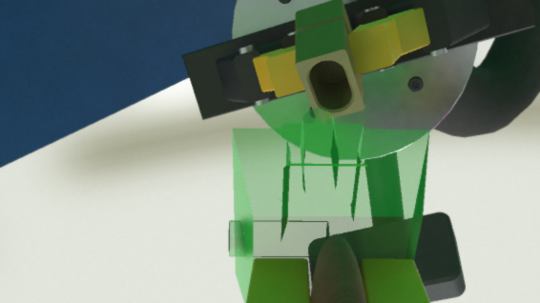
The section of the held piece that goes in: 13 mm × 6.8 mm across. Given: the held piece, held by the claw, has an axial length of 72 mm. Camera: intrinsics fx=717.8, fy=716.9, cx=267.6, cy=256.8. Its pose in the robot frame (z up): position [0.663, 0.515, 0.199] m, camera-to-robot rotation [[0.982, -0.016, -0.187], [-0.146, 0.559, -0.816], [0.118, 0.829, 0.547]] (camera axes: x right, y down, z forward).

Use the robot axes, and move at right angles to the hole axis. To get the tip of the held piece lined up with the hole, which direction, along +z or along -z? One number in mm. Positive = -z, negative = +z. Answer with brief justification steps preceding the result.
Move right ≈ 3.7 mm, along [0.99, -0.10, 0.04]
Move to the far side ≈ 6.4 mm, along [-0.06, -0.28, 0.96]
z: 3.7 × 0.04 + 6.4 × 0.96 = 6.3 mm
=> -6.3

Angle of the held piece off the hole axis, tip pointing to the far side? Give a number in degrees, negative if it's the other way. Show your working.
If it were straight, the held piece would be seen about 40° from end-on
It's seen about 33° from end-on
Its rear end leans 40 - 33 = 7° to the near side, so its tip points to the far side
=> +7

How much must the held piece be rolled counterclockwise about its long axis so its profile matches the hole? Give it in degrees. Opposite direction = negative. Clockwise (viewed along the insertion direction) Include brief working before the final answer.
Across its tip, its midline runs from (301, 133) to (331, 133)
Matched to the hole, that would run from (302, 137) to (331, 128)
So it's rolled about 21° clockwise
=> +21

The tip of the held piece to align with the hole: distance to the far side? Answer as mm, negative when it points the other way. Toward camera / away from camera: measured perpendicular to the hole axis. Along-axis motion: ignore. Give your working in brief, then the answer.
Tip at (316, 133), hole at (330, 87)
Gap along the axis ≈ 24.3 mm
Pushed straight in, it lands at (314, 65)
Its miss has a component of 22.3 px to the near side
Scale that way ≈ 3.48 px/mm
Offset = 22.3 / 3.48 = 6.4 mm
=> +6.4

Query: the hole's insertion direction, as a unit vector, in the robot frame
[-0.08, -0.96, -0.28]

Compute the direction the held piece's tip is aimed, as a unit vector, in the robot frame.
[-0.13, -0.98, -0.15]

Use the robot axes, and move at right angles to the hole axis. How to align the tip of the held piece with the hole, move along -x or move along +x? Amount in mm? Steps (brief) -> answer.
Move right ≈ 3.7 mm, along [0.99, -0.10, 0.04]
Move to the far side ≈ 6.4 mm, along [-0.06, -0.28, 0.96]
x: 3.7 × 0.99 + 6.4 × -0.06 = 3.3 mm
=> 3.3 mm +x

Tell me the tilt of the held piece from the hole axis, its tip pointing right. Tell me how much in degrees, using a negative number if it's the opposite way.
-3

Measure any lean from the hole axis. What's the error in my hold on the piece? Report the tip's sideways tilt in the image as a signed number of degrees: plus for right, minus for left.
-3°

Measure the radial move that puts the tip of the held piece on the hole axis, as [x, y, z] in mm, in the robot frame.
[3.2, -2.1, 6.3]

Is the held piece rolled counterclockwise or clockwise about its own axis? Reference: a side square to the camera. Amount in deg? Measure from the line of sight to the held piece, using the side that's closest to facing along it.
9 deg clockwise

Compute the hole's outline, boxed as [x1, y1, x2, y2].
[309, 62, 352, 110]

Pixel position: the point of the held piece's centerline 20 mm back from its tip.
(322, 189)

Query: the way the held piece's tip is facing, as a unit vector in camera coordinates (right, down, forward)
[-0.01, -0.67, 0.74]

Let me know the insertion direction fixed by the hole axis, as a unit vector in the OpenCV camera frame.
[0.02, -0.77, 0.64]
